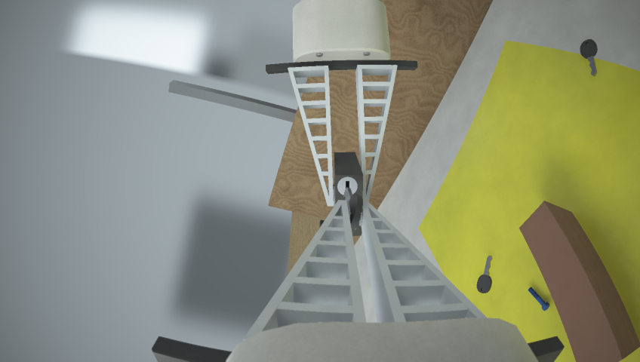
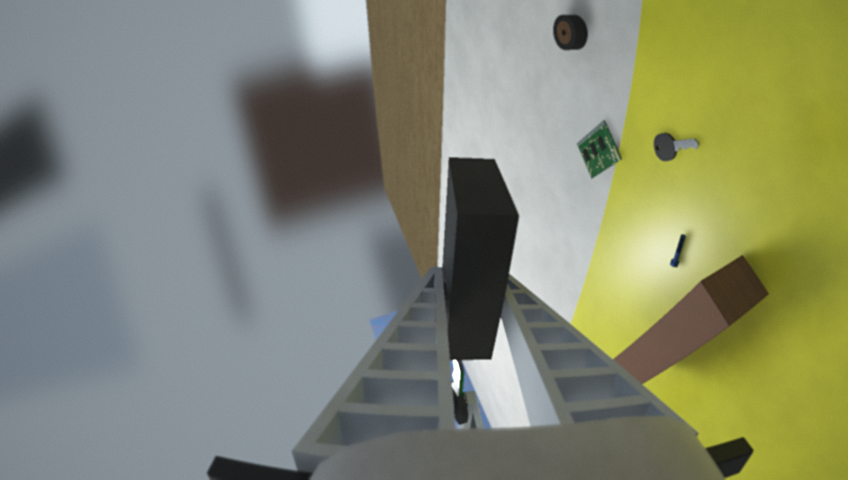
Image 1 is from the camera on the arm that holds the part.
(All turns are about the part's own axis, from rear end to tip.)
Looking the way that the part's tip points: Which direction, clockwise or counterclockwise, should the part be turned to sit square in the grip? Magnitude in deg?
14° counterclockwise
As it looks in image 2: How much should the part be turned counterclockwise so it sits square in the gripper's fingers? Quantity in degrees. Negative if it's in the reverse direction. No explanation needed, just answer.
-14
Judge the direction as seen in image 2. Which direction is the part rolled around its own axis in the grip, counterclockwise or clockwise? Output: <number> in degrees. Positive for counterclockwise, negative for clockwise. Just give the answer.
14
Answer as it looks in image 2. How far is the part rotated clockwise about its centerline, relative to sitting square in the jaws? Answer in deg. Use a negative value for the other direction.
-14
